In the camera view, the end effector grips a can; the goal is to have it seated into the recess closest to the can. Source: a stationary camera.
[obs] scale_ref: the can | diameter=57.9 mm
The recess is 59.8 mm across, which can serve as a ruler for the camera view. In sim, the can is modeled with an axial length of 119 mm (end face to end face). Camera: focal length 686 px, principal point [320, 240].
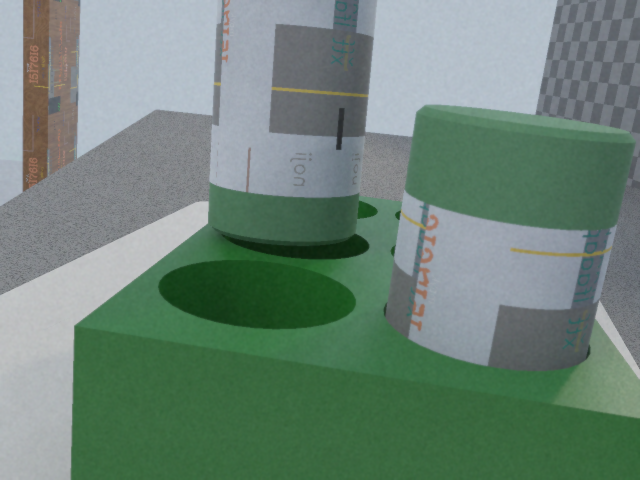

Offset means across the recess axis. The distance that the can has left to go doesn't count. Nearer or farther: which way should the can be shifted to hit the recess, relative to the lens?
Farther

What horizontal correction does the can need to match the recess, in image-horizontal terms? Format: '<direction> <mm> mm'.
right 6 mm

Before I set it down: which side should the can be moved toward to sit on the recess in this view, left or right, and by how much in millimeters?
Right, 6 millimeters

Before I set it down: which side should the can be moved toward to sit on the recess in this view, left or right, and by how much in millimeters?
Right, 6 millimeters

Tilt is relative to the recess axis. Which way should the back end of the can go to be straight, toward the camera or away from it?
Toward the camera, by 3°.

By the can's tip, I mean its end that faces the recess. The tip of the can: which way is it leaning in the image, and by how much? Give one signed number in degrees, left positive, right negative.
-2°

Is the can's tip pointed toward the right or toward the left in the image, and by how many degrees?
Toward the right, 2°
